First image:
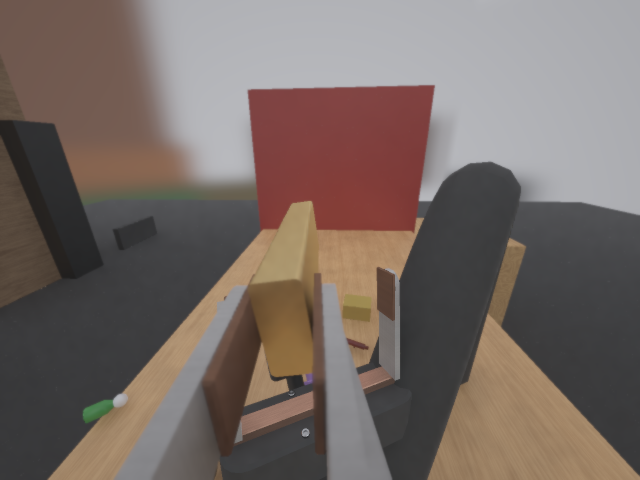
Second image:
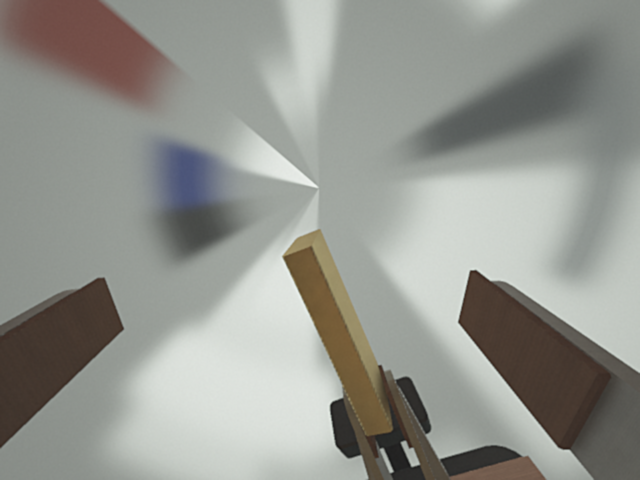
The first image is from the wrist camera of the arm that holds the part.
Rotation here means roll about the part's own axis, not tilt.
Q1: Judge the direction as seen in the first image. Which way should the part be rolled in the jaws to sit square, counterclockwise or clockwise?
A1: Clockwise
